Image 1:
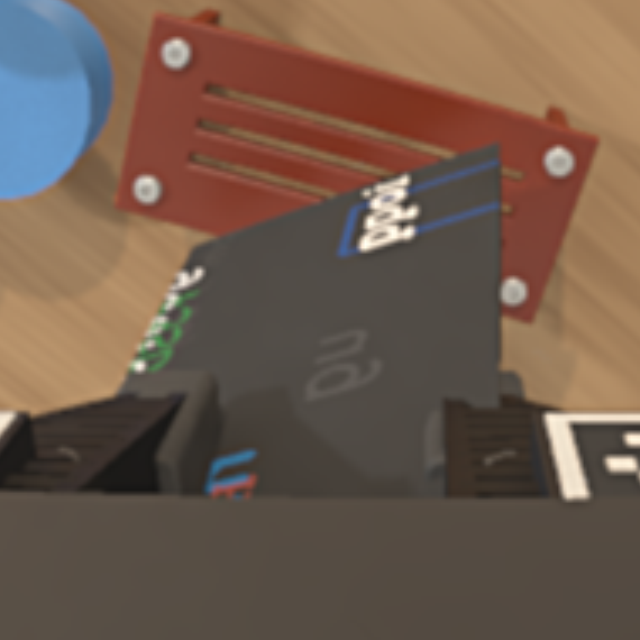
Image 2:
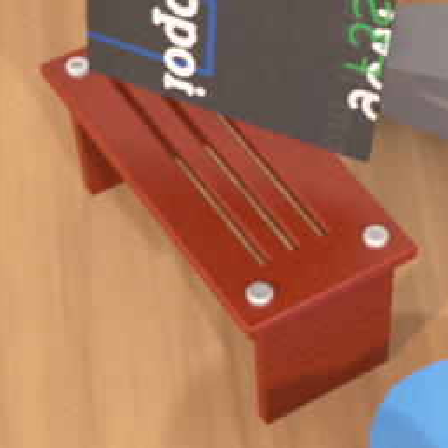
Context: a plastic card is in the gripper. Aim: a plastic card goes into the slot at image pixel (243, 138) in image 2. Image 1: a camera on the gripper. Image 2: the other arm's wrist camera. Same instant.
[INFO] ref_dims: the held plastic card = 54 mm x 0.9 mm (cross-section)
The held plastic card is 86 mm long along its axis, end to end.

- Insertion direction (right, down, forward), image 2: [-0.06, 0.51, 0.86]
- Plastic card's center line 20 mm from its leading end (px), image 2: (233, 23)
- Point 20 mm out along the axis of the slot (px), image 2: (238, 55)
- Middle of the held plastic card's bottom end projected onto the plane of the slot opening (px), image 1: (345, 181)
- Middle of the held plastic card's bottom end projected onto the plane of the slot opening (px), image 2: (230, 148)

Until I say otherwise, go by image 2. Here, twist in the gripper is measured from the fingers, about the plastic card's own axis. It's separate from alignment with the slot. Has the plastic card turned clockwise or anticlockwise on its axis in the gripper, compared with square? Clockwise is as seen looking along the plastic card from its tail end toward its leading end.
Anticlockwise

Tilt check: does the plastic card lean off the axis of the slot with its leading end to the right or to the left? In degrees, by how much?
Left, 6°

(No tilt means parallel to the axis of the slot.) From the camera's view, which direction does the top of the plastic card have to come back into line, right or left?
Left
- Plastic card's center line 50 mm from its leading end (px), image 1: (286, 370)

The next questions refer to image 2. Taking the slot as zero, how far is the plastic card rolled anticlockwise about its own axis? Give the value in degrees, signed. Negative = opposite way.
+37

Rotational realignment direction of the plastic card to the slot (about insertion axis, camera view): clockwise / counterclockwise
clockwise
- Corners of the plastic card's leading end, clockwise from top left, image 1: (200, 242), (490, 143), (492, 148), (203, 247)
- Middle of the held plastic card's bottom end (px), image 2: (227, 116)

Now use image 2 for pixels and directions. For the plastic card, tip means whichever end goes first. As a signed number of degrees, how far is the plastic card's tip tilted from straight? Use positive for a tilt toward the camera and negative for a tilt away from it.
+3°

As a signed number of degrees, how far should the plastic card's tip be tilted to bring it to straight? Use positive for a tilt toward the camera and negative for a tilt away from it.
-3°
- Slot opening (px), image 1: (345, 201)

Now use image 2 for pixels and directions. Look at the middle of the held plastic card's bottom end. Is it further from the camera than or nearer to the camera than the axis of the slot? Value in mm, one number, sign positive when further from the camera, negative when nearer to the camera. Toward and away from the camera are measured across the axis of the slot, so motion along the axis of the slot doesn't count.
-2.5

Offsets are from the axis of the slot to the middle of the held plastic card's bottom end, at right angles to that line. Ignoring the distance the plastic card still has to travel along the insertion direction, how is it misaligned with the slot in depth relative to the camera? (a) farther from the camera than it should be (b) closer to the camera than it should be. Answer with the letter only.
b
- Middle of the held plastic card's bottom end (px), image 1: (340, 196)
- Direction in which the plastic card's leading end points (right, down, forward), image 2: [-0.15, 0.57, 0.81]
